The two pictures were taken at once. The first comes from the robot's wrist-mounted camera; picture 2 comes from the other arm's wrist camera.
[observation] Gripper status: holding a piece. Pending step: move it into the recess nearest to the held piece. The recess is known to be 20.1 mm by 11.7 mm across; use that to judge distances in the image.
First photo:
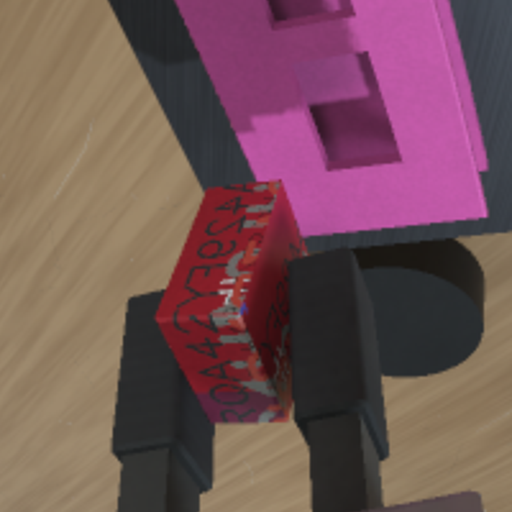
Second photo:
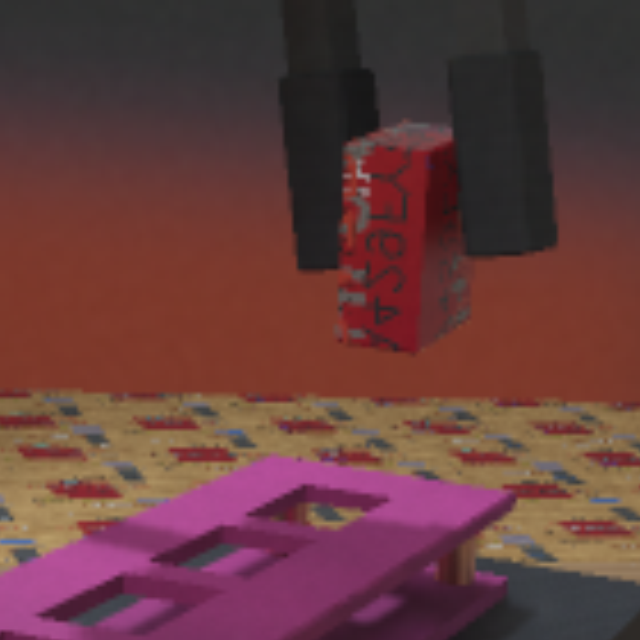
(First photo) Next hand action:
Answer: Swing the piece's tail end 2° right and 5° away from the camera, pivoting on its leading end. Move the piece 7 mm right and 5 mm towards the camera. Then slide it straight in.
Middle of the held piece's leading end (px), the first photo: (265, 237)
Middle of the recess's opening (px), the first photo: (346, 114)
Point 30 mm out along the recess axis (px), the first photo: (317, 272)
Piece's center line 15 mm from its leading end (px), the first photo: (239, 321)
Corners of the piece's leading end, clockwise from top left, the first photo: (207, 186), (282, 177), (320, 286), (251, 291)
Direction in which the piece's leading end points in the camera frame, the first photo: [0.23, -0.65, 0.72]
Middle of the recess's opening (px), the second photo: (320, 506)
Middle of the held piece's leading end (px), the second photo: (404, 332)
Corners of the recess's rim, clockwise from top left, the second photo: (242, 514), (305, 484), (394, 498), (335, 530)
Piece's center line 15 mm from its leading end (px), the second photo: (411, 207)
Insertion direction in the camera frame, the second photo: [-0.09, 0.97, 0.21]
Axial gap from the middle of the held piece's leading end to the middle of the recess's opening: 22 mm
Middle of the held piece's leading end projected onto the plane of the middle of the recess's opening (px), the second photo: (389, 515)
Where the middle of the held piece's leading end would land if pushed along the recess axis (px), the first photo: (292, 128)

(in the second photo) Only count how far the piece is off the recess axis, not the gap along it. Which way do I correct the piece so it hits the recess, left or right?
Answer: left

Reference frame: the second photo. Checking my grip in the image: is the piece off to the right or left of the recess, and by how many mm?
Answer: Right, 8 mm
